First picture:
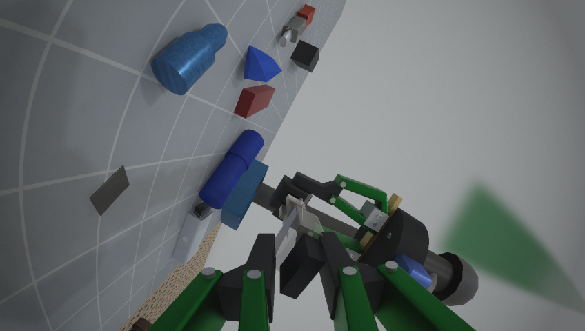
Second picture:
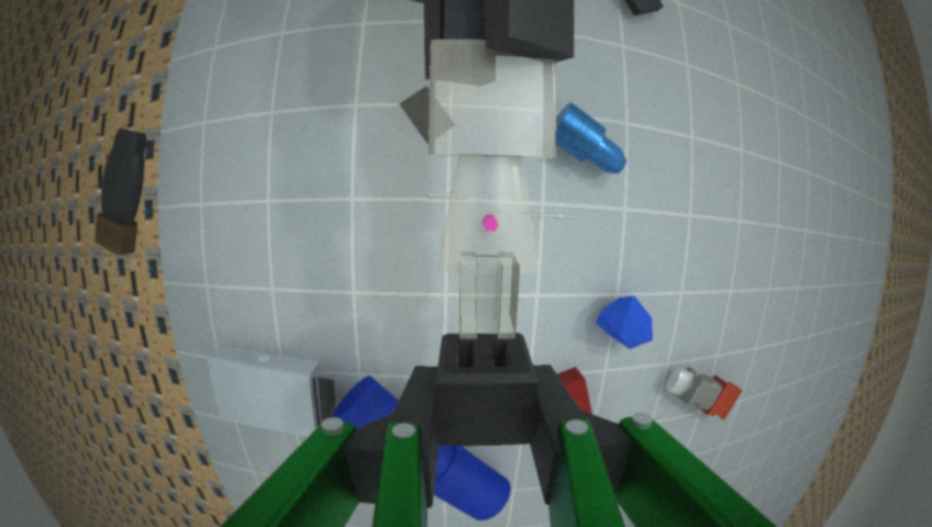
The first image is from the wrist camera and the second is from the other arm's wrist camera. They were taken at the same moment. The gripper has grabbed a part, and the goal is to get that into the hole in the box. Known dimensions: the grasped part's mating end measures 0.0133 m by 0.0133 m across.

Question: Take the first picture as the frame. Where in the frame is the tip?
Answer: (291, 205)
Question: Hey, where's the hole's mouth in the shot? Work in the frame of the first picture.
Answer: (291, 203)
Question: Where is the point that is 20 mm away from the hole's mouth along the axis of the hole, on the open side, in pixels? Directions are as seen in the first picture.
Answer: (292, 212)
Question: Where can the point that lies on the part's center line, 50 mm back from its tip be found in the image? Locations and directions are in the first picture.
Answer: (295, 236)
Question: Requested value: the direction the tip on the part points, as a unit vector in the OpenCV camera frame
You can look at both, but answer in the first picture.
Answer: [-0.05, -0.15, 0.99]
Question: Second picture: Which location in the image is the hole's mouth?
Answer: (483, 353)
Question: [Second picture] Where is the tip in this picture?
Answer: (486, 327)
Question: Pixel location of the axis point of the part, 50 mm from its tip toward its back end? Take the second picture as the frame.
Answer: (491, 121)
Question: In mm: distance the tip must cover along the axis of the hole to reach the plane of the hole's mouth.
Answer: 7.2 mm
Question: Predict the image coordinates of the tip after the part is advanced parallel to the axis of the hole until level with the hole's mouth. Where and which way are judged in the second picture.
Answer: (485, 352)
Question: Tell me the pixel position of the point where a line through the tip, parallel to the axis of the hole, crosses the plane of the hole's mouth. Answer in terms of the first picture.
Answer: (291, 202)
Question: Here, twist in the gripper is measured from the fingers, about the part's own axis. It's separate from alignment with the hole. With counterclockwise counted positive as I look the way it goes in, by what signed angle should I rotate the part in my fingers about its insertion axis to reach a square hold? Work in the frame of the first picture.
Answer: 31°
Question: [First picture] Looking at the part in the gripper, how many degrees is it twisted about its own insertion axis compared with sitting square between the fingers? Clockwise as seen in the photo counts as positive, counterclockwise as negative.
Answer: 31°
